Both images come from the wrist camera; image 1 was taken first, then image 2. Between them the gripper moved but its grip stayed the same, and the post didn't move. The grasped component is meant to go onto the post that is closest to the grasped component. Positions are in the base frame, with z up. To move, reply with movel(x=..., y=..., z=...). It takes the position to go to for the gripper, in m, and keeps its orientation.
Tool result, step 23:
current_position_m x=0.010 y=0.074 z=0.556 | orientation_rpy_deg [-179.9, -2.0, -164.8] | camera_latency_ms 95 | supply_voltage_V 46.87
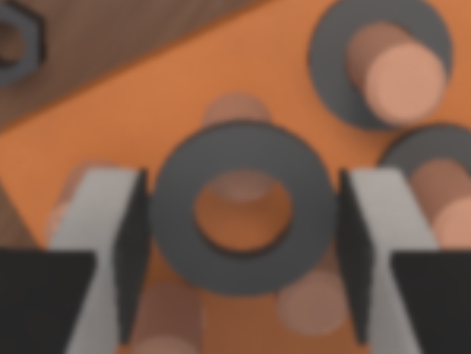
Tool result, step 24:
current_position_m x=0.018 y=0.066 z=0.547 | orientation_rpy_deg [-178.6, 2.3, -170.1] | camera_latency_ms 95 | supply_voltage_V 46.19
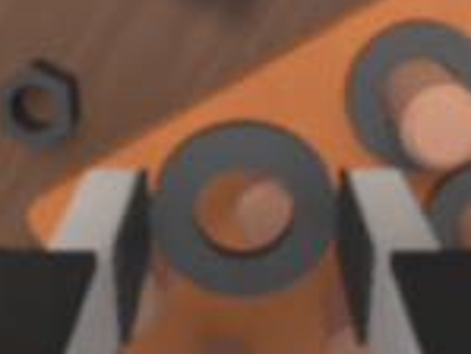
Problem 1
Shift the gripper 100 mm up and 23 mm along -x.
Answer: movel(x=-0.005, y=0.066, z=0.647)
